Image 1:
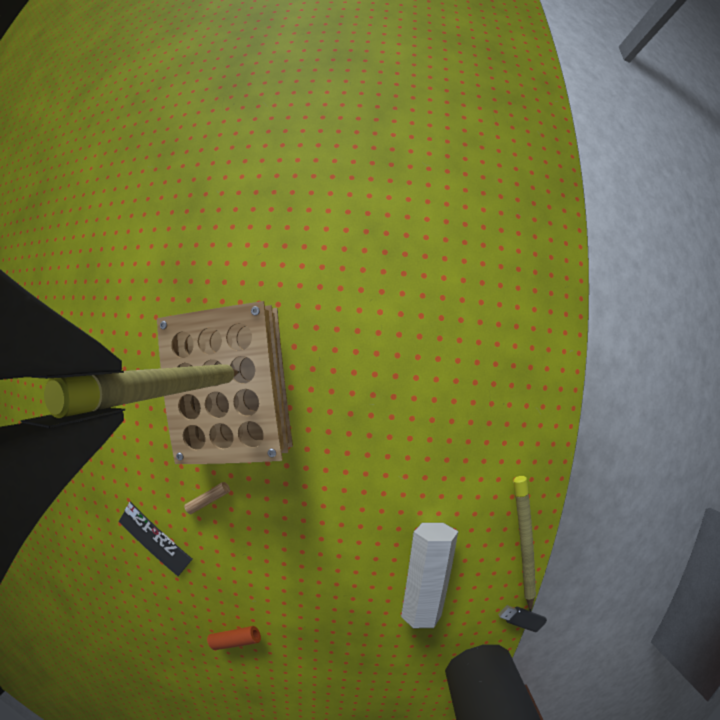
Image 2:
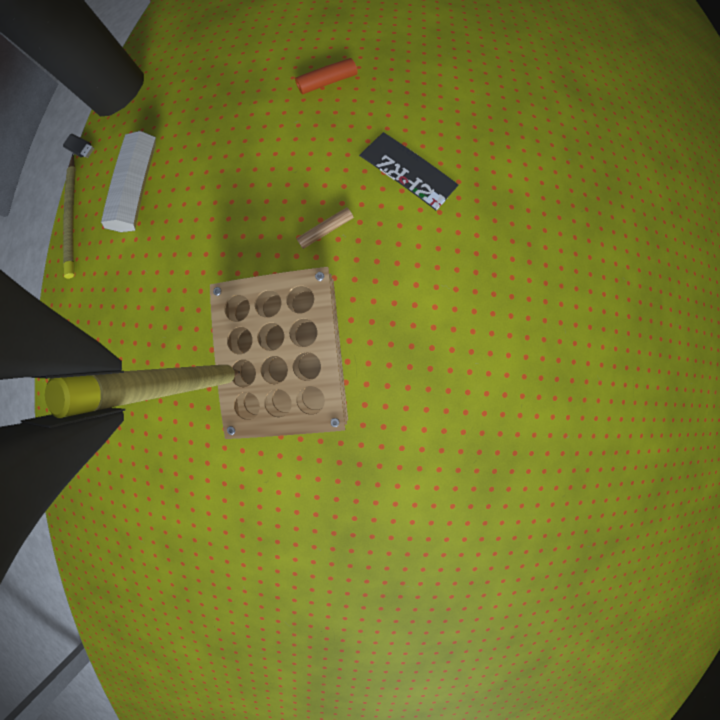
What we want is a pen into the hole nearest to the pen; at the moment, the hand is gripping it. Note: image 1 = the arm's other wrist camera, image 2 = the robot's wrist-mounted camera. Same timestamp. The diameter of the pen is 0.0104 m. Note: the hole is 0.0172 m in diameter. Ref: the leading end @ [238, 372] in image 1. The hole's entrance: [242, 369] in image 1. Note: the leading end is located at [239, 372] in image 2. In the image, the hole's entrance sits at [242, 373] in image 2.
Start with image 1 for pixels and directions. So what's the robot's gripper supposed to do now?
It's lined up and straight, so slide it straight in.
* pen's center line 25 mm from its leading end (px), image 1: [223, 374]
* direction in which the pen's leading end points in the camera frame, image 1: [0.02, -0.01, 1.00]
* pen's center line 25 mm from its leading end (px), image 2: [223, 374]
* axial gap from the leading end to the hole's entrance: 6 mm
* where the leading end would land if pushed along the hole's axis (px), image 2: [242, 371]
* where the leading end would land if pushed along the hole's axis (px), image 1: [242, 371]
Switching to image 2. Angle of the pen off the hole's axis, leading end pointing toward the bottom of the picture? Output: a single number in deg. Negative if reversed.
0
